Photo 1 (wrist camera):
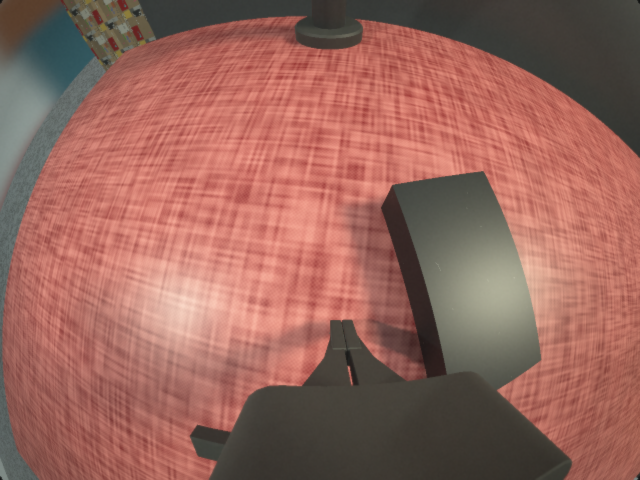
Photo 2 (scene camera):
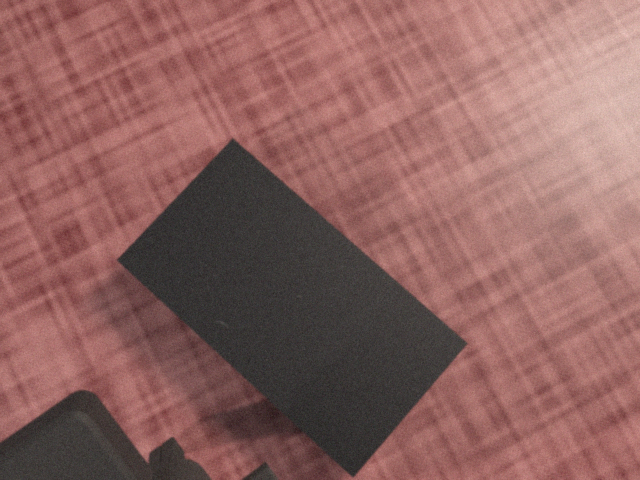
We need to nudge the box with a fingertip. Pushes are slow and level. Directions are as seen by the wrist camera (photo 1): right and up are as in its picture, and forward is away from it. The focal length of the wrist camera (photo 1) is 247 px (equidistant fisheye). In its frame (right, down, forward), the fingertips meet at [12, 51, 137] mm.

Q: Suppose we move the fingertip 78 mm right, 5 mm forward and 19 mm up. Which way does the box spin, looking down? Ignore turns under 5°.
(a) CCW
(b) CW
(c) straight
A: c
